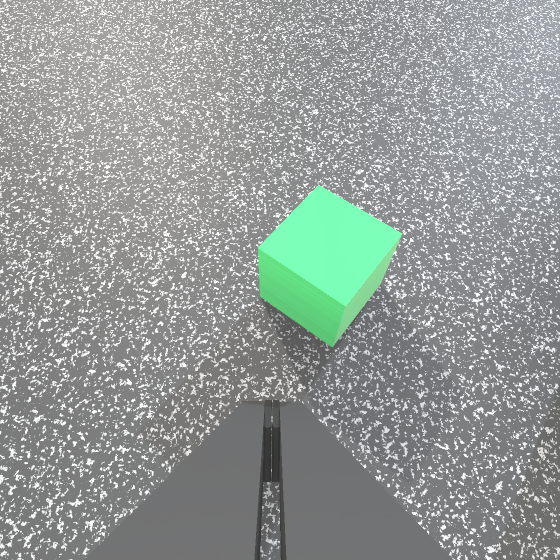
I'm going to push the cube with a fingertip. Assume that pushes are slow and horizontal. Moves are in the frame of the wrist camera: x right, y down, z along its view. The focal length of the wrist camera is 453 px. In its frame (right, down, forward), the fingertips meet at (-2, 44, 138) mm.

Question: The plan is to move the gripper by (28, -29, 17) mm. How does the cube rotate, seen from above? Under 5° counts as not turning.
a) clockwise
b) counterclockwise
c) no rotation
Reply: b

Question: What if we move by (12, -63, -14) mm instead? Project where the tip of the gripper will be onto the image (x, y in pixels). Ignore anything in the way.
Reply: (314, 210)

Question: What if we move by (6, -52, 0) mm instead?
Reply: (290, 253)

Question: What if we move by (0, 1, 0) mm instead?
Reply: (271, 426)

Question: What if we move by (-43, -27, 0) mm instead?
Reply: (128, 336)
